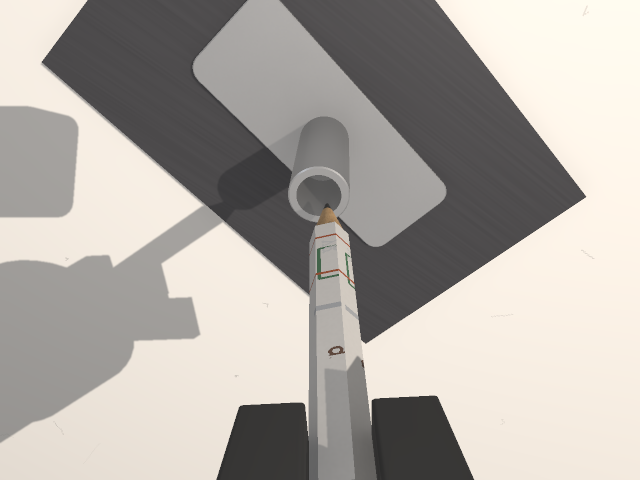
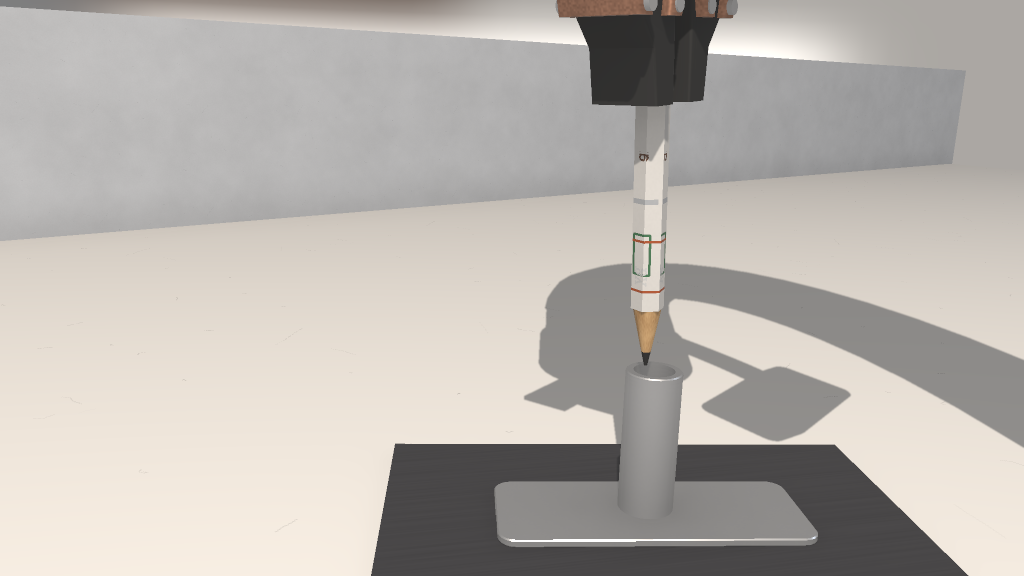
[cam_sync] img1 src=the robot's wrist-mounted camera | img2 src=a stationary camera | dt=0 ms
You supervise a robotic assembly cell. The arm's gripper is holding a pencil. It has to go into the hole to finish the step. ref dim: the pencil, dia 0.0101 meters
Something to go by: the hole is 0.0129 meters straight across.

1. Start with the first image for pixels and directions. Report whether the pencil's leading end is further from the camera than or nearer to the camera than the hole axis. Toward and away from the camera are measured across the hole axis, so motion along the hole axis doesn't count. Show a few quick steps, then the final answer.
The first image: leading end at [327, 204], hole at [318, 195]
The second image: leading end at [645, 365], hole at [654, 370]
Let g be the gap along the axis, d the offset away from the first image's camera, and s the offset to the right in the first image
s ≈ 2.5 mm
In the first image it looks 2.3 mm out along the axis: 0.43 g + 0.9 d - 0.02 s = 2.3
In the second image it looks 1.3 mm out along the axis: 0.95 g + 0.18 d - 0.27 s = 1.3
Solving: g = 1.7 mm, d = 1.8 mm
So: Further

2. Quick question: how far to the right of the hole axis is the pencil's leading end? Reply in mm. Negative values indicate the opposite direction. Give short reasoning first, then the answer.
Leading end at [327, 204], hole at [318, 195]
Gap along the axis ≈ 1.8 mm
Pushed straight in, it lands at [327, 202]
Its miss has a component of 8.9 px to the right
Scale that way ≈ 3.49 px/mm
Offset = 8.9 / 3.49 = 2.6 mm
So: +2.6
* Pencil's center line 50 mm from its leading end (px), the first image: [333, 317]
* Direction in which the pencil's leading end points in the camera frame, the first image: [-0.01, -0.51, 0.86]
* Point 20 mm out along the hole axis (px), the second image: [658, 308]
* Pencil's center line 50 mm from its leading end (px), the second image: [650, 205]
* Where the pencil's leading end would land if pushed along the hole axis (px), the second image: [645, 370]

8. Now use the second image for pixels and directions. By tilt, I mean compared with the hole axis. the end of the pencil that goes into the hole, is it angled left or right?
right

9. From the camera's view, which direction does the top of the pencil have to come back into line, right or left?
Right

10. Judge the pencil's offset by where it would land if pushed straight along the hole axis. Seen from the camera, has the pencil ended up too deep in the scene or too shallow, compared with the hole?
Too shallow

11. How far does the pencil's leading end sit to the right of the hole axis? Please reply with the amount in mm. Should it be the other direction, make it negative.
-2.9

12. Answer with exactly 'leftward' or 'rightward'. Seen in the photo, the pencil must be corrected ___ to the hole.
rightward
